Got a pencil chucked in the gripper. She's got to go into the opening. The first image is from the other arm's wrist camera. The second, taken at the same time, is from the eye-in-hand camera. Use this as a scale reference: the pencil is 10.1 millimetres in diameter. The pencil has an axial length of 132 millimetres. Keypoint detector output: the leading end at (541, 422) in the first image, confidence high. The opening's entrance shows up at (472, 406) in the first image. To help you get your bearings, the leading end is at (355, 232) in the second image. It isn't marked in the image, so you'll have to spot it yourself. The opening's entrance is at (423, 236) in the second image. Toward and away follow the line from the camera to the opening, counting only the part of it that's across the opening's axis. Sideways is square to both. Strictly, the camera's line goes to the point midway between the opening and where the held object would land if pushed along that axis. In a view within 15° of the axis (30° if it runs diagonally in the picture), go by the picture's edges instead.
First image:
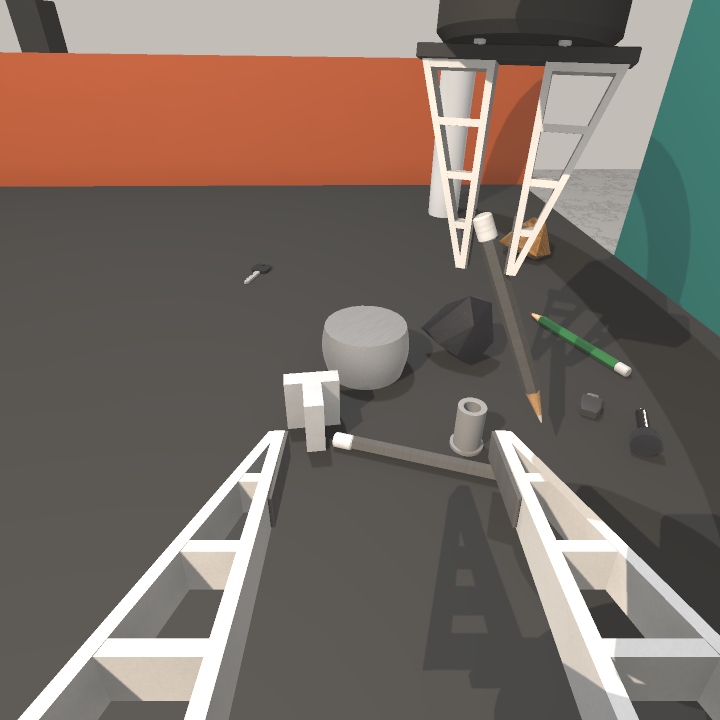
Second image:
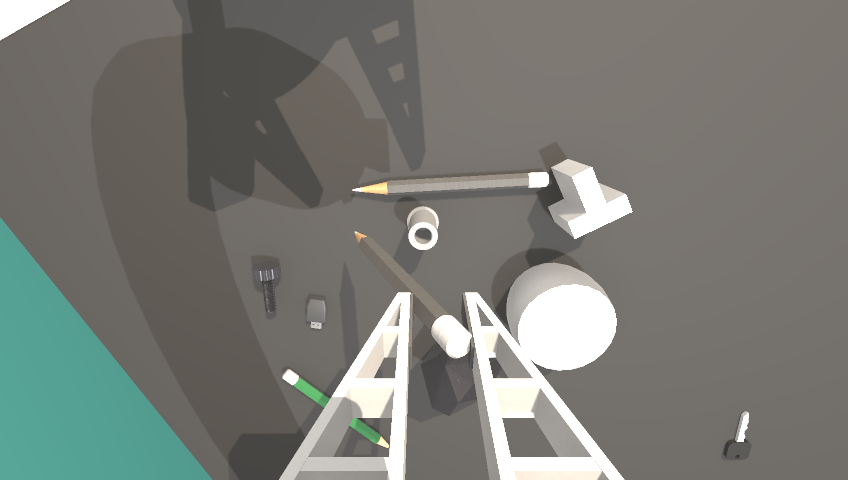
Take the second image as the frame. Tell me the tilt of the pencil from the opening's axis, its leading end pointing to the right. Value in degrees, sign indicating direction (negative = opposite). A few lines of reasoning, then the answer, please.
Leading end at (355, 232)
50 mm back along its center line: (380, 259)
If it were straight, that would be at (339, 262)
The difference has a component of 39.5 px to the right
At about 2.0 px/mm, that's 39.5 / 2.0 = 19.8 mm
Its rear end leans asin(19.8 / 50) = 23° that way, so its leading end points to the left
Answer: -23

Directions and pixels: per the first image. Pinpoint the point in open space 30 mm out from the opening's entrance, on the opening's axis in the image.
(479, 368)

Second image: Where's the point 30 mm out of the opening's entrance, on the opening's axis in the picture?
(423, 253)

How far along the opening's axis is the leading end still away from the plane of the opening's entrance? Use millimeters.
2.6 mm

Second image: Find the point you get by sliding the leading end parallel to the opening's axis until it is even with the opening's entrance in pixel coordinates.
(355, 230)

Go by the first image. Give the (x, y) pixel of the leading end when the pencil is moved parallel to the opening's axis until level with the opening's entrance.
(540, 425)

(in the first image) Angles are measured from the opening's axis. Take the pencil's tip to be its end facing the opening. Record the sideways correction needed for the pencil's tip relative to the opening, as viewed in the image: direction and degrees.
Left, 24°

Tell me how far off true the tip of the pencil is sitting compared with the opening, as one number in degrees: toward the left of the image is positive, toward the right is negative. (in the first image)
-24°
